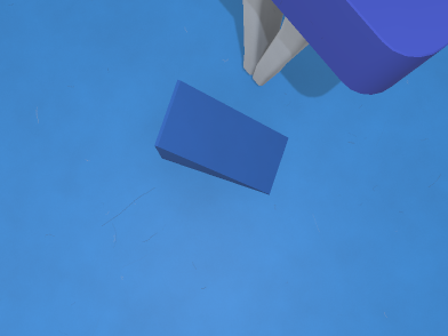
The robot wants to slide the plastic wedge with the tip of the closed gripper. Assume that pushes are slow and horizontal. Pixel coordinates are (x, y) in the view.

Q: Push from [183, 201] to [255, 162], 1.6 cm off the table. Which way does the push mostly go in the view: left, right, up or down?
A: right

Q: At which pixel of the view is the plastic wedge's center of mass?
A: [209, 138]

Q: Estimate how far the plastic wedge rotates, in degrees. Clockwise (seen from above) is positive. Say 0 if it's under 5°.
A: -33
